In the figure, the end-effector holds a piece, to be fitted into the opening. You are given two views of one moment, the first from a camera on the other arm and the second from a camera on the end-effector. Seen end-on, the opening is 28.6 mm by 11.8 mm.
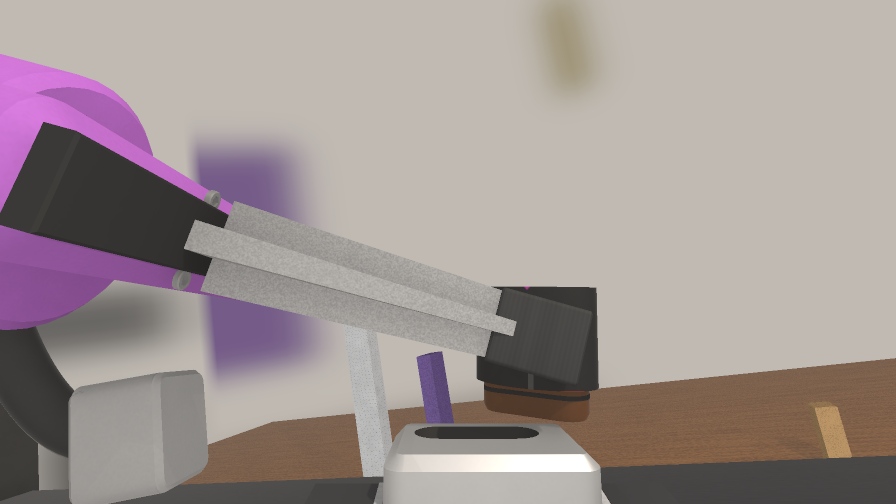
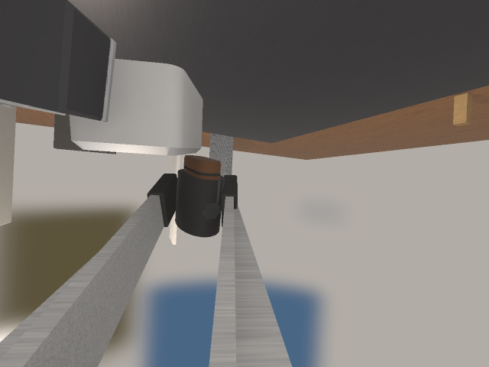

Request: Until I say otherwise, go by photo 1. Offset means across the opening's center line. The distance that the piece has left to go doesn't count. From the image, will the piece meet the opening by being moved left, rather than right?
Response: Yes
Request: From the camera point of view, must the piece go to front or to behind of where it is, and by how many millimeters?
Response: To front, 14.2 mm
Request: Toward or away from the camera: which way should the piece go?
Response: Toward the camera
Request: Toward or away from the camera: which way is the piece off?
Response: Away from the camera
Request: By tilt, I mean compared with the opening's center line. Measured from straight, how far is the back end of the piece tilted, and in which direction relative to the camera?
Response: 3°, toward the camera
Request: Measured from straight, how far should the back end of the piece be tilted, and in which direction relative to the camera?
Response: 3°, away from the camera
